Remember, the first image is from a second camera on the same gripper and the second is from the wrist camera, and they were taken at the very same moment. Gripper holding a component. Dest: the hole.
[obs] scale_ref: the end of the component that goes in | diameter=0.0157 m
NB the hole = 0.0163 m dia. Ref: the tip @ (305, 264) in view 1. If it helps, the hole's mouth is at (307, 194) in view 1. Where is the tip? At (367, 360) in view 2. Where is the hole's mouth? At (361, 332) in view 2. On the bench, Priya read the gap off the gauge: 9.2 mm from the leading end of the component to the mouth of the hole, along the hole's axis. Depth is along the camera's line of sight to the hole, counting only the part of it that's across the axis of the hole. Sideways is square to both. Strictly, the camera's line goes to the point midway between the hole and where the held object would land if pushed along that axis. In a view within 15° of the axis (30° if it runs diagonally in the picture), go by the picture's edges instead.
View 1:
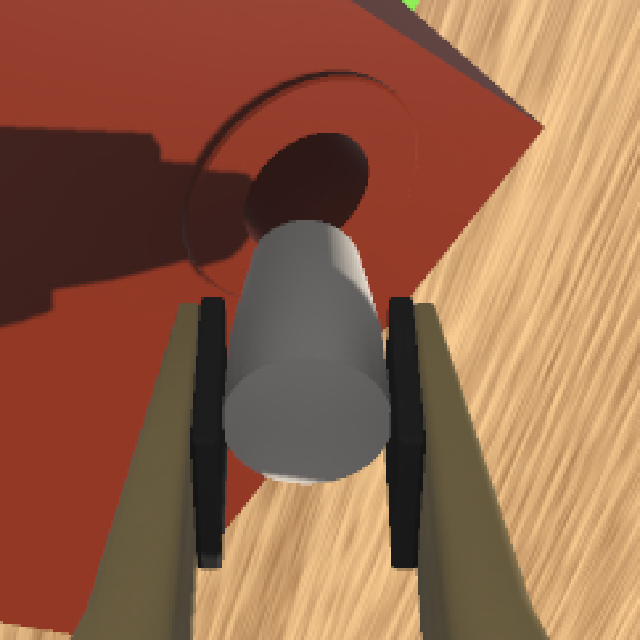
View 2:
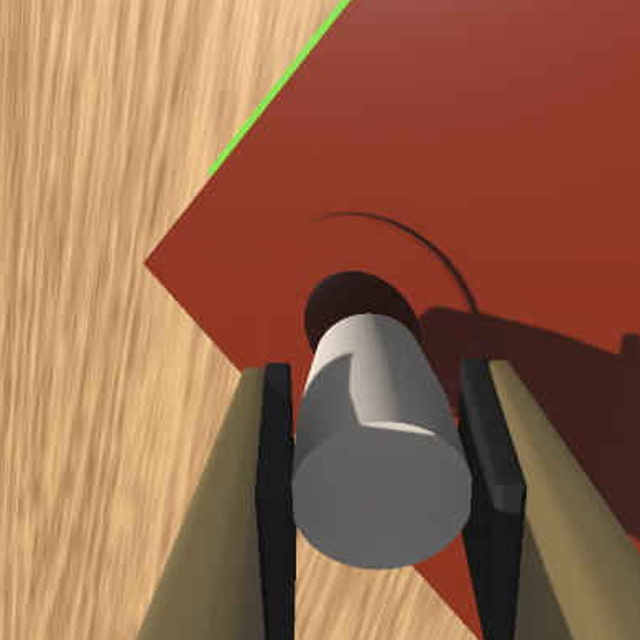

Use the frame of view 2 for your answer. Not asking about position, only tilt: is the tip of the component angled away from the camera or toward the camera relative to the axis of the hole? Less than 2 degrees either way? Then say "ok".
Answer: Away
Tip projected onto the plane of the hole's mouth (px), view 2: (400, 329)
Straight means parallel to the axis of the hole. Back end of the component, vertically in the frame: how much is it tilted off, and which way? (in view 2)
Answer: 23.0°, down
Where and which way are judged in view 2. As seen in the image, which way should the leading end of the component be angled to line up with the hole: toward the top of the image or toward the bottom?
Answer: bottom
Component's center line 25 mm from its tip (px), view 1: (306, 420)
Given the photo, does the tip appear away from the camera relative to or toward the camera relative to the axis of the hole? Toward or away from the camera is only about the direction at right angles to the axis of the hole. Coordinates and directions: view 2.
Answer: Toward
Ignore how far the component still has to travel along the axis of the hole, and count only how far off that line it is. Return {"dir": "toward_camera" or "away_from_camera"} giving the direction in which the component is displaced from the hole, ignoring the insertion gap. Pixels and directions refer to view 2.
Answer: {"dir": "toward_camera"}
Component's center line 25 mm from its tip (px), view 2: (381, 496)
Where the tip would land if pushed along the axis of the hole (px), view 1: (266, 218)
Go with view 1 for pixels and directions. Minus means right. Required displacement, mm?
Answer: -5.3 mm
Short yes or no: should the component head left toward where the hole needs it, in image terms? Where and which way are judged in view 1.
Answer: No
